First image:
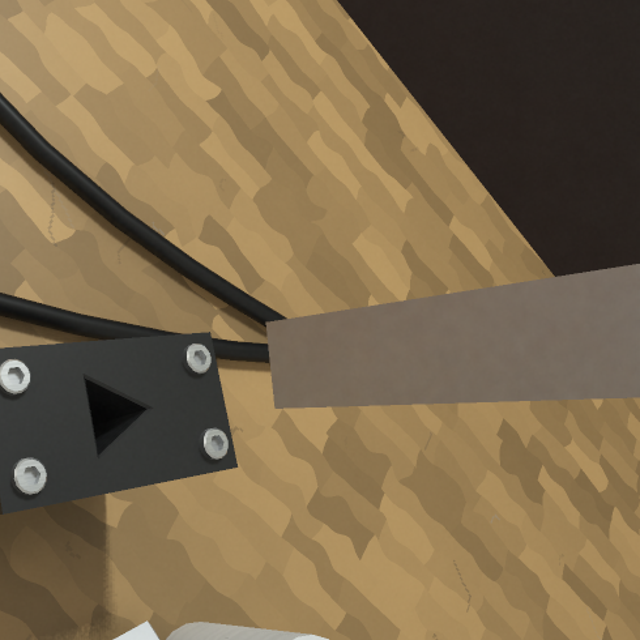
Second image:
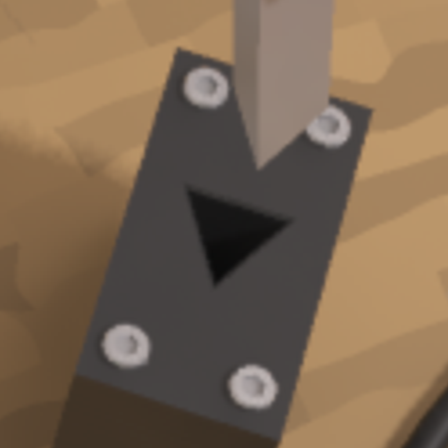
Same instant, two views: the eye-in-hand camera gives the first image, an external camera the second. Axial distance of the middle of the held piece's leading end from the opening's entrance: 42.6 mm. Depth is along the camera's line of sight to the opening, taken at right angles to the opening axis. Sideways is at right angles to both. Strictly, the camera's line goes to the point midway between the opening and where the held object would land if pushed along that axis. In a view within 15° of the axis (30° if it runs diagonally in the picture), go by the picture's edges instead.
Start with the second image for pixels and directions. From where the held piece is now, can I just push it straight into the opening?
Not yet. Swing the held piece's back end 8° right and 4° away from the camera, pivoting on its tip. Shift the held piece 4.6 mm away from the camera. Then slide it straight in.
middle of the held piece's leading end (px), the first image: [284, 364]
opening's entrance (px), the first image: [112, 413]
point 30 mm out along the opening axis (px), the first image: [207, 383]
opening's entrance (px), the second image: [230, 230]
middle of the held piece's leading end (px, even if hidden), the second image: [273, 122]
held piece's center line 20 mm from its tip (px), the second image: [274, 50]
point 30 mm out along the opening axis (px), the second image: [265, 134]
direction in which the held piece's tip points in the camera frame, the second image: [0.12, 0.50, 0.86]
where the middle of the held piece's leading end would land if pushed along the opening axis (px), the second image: [221, 259]
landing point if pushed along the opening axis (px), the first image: [132, 410]
